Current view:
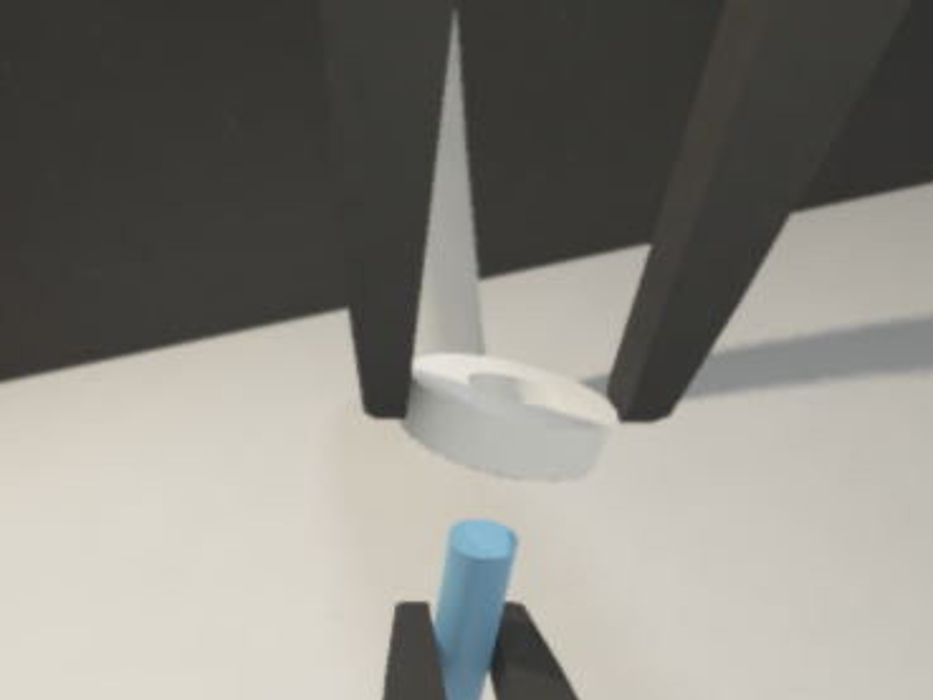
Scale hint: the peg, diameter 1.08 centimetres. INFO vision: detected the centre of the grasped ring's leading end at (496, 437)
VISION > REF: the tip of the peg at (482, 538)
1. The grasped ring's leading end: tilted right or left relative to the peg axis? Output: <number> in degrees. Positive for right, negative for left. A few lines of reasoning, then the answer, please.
Leading end at (496, 437)
10 mm back along its center line: (517, 370)
If it were straight, that would be at (508, 372)
The difference has a component of 8.5 px right
At about 7.4 px/mm, that's 8.5 / 7.4 = 1.1 mm
Its tail end leans asin(1.1 / 10) = 6° that way, so its leading end points left
Final answer: -6
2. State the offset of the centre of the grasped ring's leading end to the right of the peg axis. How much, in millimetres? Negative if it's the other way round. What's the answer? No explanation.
-0.9
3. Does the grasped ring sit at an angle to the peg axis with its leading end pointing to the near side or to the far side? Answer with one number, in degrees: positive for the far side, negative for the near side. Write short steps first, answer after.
If it were straight, the grasped ring would be seen about 63° from end-on
It's seen about 72° from end-on
Its tail end leans 72 - 63 = 9° to the far side, so its leading end points to the near side
Final answer: -9
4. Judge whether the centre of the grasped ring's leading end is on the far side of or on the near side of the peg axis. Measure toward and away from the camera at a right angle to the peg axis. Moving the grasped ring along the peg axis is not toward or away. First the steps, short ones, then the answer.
Leading end at (496, 437), peg at (482, 538)
Gap along the axis ≈ 15.1 mm
Pushed straight on, it lands at (479, 523)
Its miss has a component of 13.6 px to the far side
Scale that way ≈ 3.55 px/mm
Offset = 13.6 / 3.55 = 3.8 mm
Final answer: far side
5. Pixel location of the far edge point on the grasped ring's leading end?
(500, 408)
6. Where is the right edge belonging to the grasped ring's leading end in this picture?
(596, 463)
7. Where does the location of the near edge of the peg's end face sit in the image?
(479, 557)
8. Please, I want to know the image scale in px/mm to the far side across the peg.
3.6
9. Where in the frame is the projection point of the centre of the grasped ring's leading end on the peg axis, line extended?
(500, 451)
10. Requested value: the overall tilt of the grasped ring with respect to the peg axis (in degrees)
11
